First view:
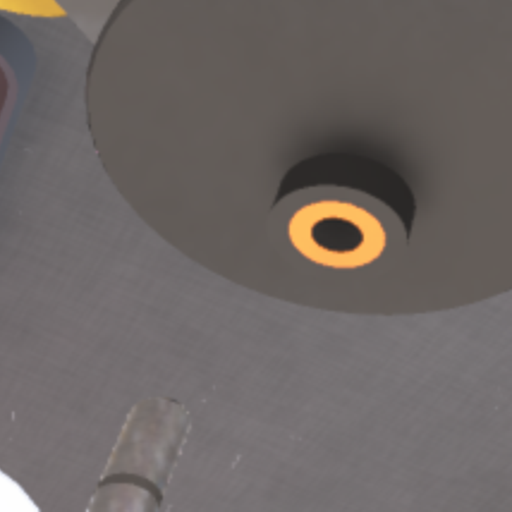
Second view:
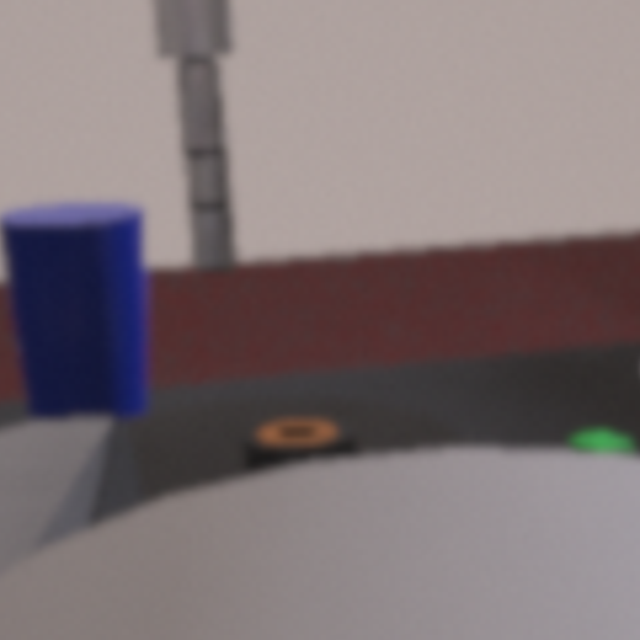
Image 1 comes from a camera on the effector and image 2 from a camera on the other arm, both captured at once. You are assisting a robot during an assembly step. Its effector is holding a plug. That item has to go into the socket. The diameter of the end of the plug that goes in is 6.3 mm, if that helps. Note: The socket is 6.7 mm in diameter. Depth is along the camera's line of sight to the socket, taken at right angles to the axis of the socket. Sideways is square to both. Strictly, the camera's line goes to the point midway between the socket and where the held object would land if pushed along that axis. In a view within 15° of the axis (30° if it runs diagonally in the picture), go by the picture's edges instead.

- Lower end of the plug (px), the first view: [164, 410]
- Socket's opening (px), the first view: [337, 234]
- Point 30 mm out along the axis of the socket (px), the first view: [264, 469]
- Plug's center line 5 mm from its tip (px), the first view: [145, 455]
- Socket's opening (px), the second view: [297, 432]
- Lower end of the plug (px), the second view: [216, 270]
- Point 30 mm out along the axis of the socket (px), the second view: [289, 238]
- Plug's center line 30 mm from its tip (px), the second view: [196, 56]
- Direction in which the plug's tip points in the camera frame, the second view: [0.07, 0.96, 0.27]
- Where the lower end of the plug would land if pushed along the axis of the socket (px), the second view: [226, 444]
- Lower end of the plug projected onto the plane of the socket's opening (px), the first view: [245, 209]
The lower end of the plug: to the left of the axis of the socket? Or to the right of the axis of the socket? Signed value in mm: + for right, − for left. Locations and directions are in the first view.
-12
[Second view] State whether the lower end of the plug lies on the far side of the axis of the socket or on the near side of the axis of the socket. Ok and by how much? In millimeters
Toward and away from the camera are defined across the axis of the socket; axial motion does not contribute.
Near side, 5 mm
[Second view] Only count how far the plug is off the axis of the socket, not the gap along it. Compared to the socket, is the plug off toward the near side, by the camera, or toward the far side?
Toward the near side, 5 mm.
